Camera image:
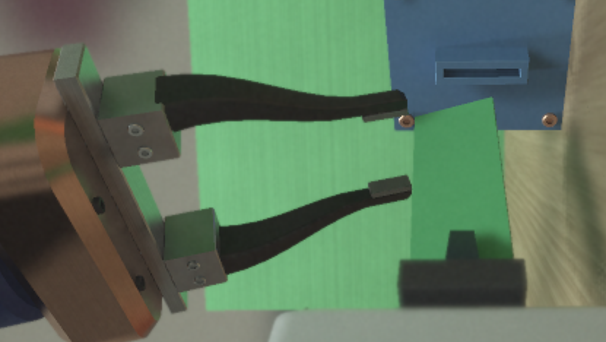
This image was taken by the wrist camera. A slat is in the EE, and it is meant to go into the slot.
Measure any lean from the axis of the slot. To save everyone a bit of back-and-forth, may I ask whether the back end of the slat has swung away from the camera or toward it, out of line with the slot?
Away

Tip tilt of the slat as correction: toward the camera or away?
As correction, the tip should be tilted 5° away from the camera.

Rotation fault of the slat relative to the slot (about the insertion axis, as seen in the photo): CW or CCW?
CCW

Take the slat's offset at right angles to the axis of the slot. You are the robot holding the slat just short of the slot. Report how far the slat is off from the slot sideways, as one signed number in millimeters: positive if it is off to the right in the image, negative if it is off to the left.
-10.5 mm

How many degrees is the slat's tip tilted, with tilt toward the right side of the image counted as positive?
-2°

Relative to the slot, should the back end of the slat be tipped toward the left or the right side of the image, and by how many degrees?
Toward the left side, 2 degrees

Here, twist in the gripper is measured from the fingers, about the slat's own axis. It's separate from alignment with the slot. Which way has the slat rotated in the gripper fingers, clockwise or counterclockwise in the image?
Counterclockwise
